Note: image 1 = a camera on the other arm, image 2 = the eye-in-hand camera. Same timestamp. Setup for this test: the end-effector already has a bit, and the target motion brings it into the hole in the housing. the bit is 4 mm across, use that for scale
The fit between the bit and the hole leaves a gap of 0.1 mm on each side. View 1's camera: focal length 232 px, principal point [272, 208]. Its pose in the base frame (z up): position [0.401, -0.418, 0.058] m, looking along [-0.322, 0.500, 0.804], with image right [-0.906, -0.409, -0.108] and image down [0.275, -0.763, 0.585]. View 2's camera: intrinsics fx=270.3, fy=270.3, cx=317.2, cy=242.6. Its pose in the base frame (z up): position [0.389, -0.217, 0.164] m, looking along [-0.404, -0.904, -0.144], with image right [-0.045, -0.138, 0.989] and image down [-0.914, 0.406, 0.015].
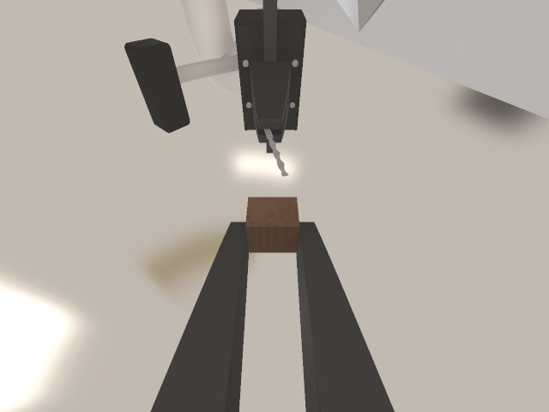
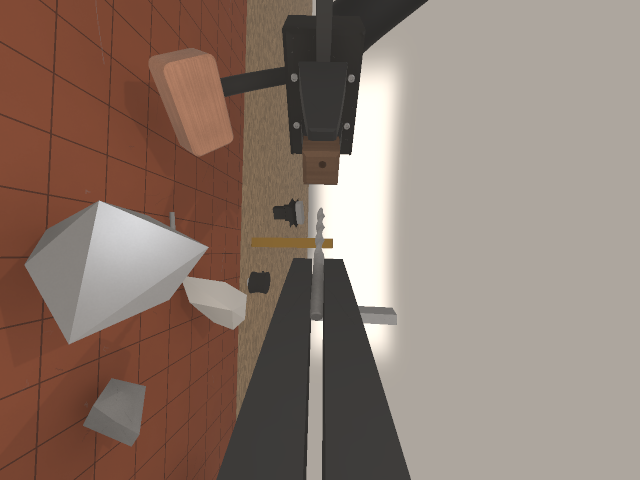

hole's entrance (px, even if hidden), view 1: [264, 209]
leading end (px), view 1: [285, 175]
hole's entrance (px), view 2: [322, 164]
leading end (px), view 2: [321, 211]
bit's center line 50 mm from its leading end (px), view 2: [317, 281]
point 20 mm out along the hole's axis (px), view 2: [322, 188]
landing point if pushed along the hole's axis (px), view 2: [321, 181]
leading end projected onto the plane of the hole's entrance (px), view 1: [286, 209]
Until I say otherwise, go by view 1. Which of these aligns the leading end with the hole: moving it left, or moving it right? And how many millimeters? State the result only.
left, 11 mm
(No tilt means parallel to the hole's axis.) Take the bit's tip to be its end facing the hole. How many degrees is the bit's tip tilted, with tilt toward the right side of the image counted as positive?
13.0°
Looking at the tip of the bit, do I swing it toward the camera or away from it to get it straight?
Toward
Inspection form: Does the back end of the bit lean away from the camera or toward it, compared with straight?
The back end leans 1.5° toward the camera.
